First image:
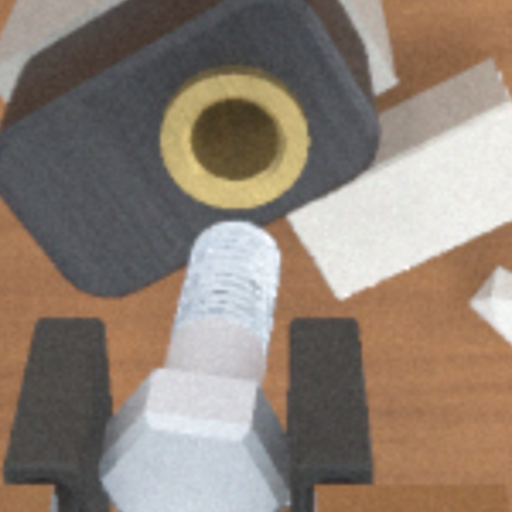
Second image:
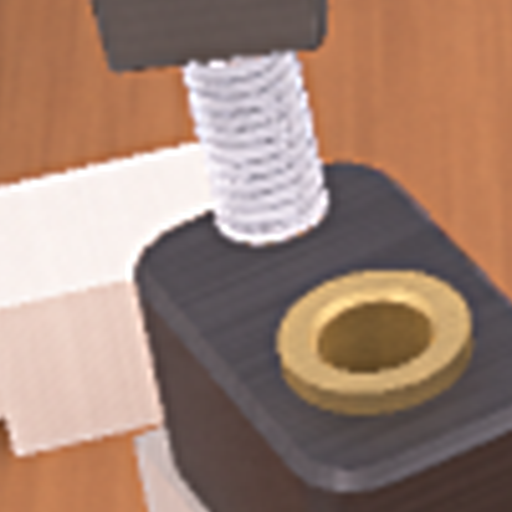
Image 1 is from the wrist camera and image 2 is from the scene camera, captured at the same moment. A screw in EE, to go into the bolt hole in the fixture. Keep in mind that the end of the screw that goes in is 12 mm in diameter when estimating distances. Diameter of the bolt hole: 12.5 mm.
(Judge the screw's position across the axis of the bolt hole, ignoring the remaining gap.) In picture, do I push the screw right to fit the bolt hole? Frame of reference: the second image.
Yes
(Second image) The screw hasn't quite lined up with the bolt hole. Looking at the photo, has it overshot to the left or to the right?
It has overshot to the left.
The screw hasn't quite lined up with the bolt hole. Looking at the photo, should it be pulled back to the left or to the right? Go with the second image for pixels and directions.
It should be pulled back to the right.
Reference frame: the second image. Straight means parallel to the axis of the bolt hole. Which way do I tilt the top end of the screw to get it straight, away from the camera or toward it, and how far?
Toward the camera, 5.5 degrees
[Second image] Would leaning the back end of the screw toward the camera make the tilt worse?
No
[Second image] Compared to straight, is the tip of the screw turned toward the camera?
Yes
